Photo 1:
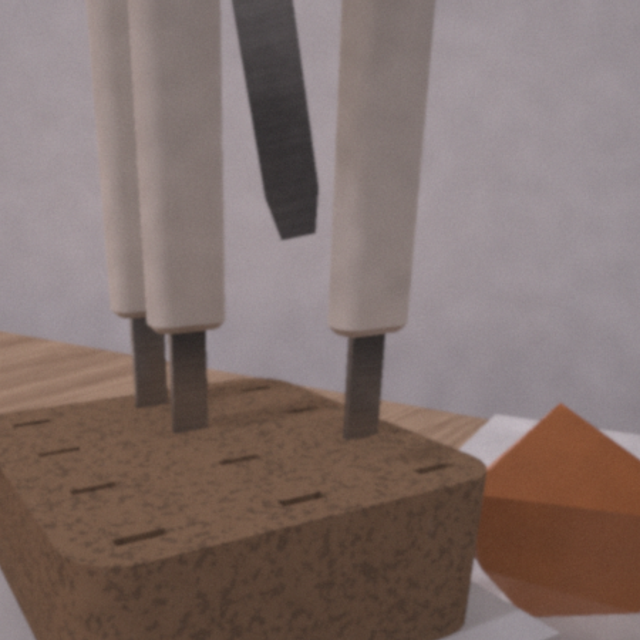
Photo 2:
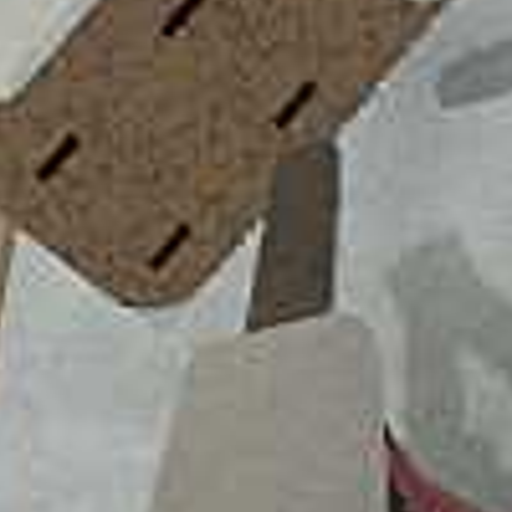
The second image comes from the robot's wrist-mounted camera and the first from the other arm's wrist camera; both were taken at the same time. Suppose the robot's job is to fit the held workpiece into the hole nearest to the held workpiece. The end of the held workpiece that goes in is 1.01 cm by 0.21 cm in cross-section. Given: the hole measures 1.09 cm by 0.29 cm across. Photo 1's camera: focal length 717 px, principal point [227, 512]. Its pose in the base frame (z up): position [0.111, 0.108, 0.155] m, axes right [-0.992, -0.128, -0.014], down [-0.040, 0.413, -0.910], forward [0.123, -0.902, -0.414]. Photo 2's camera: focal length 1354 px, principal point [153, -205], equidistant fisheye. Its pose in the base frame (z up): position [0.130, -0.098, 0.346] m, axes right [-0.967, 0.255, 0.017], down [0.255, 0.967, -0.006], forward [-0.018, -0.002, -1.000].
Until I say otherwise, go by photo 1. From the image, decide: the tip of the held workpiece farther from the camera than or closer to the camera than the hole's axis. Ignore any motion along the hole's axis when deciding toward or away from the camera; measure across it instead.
Farther

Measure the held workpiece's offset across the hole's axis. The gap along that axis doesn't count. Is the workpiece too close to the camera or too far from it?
Too far

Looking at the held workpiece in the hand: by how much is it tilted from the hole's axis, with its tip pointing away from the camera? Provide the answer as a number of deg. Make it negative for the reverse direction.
+2.9

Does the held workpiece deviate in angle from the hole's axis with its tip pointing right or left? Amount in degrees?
Right, 10.7°

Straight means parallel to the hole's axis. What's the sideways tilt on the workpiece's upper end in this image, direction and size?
Left, 10.7°

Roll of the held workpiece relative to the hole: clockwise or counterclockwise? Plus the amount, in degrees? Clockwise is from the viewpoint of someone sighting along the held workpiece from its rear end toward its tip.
Clockwise, 31.3°
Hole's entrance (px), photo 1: [302, 499]
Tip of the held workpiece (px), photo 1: [298, 236]
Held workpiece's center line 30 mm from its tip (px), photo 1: [270, 57]
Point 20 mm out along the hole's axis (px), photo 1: [304, 409]
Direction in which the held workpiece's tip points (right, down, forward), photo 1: [0.20, 0.88, 0.43]
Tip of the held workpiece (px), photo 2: [310, 146]
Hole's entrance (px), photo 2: [295, 105]
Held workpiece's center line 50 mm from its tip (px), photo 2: [294, 290]
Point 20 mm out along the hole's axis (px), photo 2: [308, 130]
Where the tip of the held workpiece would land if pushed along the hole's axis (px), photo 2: [274, 78]
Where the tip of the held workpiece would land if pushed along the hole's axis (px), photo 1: [292, 487]
